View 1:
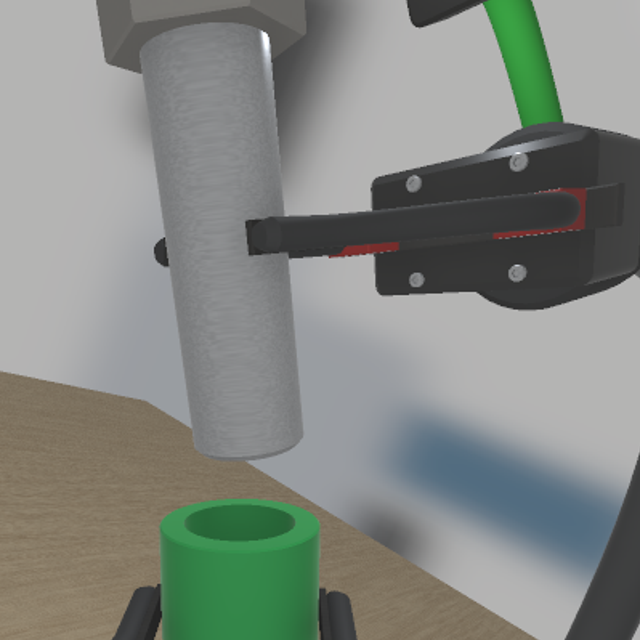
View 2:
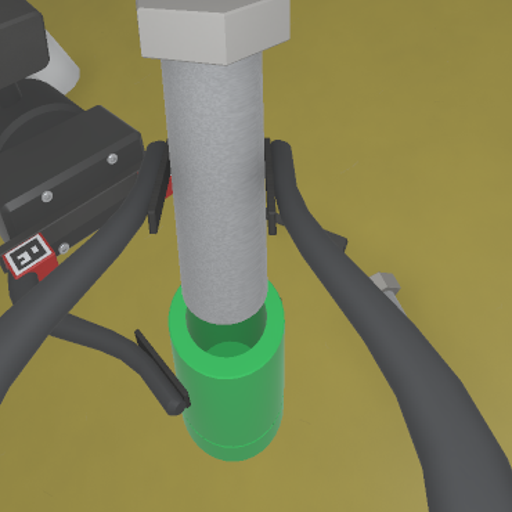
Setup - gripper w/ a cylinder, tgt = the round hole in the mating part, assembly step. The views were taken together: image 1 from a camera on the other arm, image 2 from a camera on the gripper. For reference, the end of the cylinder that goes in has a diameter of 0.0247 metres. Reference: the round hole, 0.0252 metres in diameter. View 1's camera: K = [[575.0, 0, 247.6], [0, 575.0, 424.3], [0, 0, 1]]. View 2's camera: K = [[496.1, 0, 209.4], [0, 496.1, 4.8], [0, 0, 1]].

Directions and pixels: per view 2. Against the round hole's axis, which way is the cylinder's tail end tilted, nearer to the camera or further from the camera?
Further
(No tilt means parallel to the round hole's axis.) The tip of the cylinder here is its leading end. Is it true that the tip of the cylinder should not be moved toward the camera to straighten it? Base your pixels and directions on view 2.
Yes
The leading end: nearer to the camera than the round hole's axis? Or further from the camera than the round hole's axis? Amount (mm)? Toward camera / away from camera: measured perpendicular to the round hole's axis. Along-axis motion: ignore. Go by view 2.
Nearer, 3.5 mm
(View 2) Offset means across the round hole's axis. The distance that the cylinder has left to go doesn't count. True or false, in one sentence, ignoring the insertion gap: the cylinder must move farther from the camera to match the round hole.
True, it must move farther from the camera.
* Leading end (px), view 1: (249, 445)
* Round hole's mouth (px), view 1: (239, 521)
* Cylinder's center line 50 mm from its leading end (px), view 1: (223, 211)
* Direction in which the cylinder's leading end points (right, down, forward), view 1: [0.11, 0.96, 0.26]
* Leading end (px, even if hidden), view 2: (224, 289)
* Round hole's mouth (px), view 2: (226, 313)
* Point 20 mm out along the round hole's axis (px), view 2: (223, 271)
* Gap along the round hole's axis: 16.9 mm
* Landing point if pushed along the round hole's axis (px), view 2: (227, 325)
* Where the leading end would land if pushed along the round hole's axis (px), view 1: (249, 517)
